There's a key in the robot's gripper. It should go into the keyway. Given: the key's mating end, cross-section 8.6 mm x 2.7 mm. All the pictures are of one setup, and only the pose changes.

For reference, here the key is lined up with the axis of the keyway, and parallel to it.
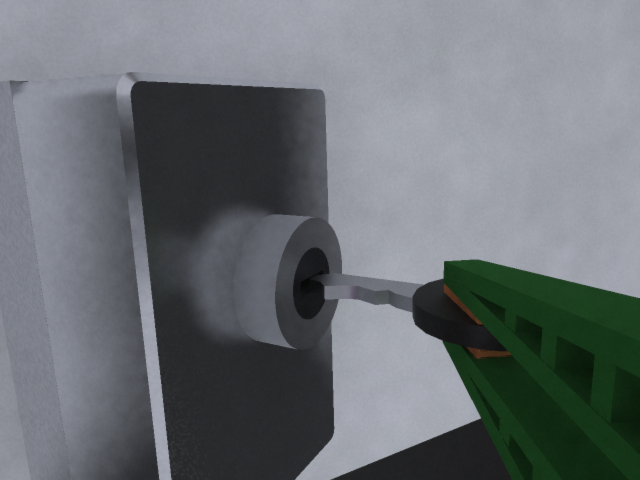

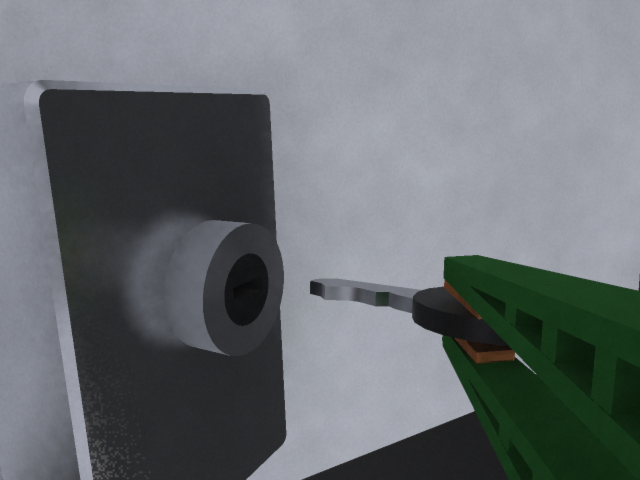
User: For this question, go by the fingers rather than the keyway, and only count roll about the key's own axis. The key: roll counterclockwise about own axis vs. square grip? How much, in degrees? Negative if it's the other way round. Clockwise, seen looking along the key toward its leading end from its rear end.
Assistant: -8
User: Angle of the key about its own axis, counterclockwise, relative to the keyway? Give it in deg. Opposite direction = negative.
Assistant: -8

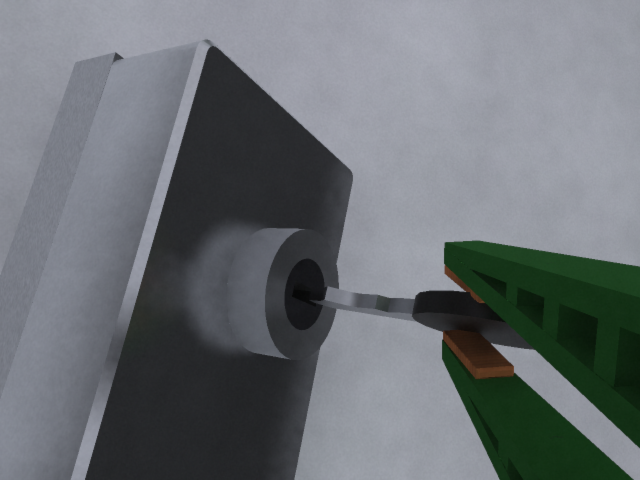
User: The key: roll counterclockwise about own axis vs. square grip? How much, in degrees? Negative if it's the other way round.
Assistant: -31
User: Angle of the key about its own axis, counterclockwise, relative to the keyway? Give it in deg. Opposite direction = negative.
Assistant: -1

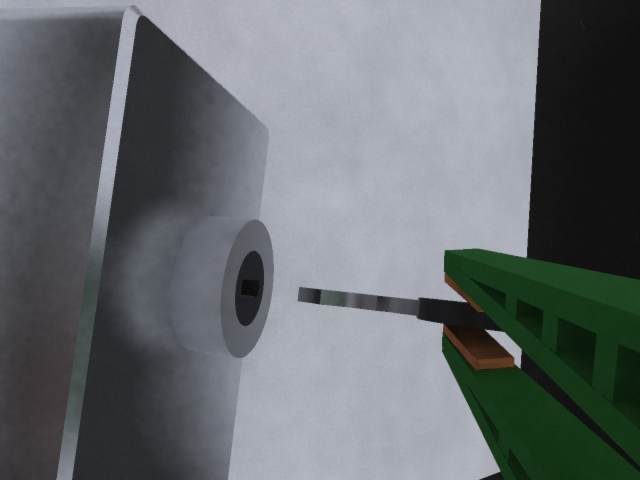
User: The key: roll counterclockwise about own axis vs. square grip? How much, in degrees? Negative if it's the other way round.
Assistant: -19
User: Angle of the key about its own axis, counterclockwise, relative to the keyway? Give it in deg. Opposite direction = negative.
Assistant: 0

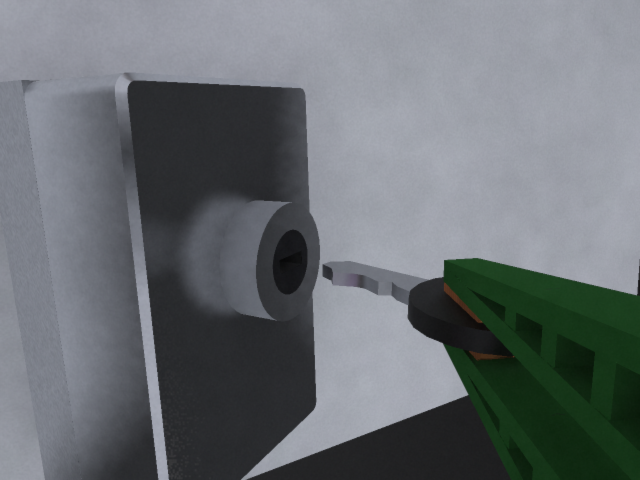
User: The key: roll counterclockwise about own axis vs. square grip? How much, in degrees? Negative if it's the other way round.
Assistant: 0
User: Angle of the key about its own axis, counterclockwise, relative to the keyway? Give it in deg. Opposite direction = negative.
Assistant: 0

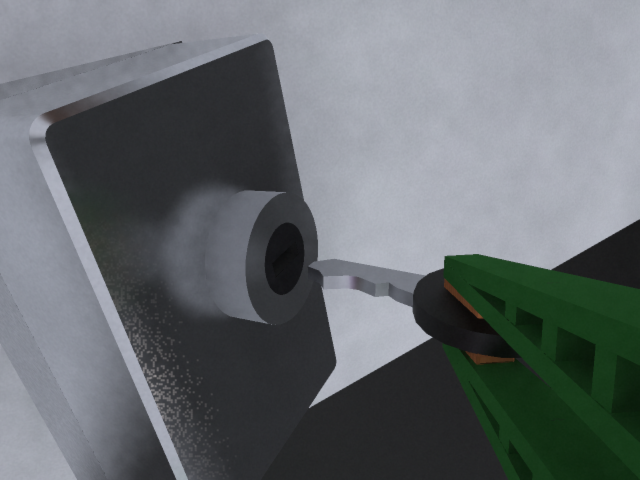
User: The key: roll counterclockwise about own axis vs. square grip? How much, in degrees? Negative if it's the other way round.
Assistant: +7
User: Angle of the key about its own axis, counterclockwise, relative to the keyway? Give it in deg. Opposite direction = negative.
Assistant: -10

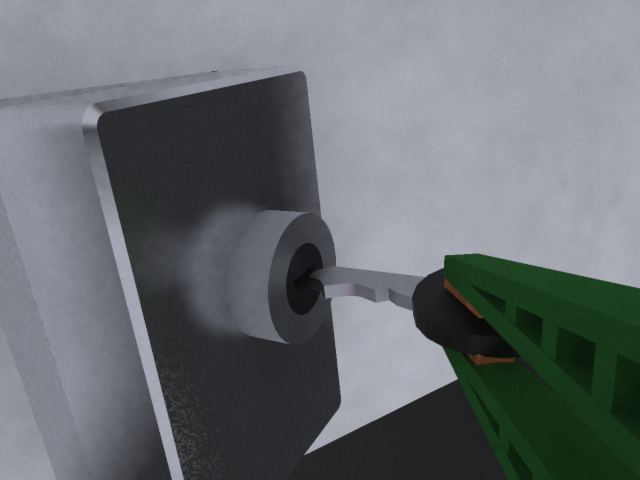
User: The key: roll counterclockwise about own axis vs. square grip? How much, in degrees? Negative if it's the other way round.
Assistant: +10
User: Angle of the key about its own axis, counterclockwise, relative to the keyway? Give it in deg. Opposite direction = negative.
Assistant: +1

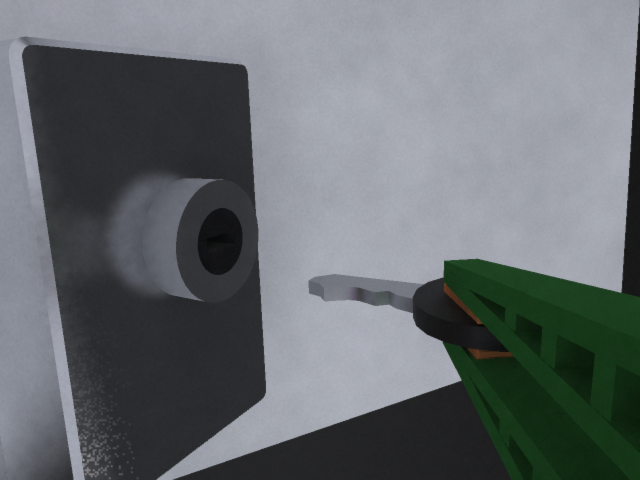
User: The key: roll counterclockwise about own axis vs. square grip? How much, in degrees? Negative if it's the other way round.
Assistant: +1
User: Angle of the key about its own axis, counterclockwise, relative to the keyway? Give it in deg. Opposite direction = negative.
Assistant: +1
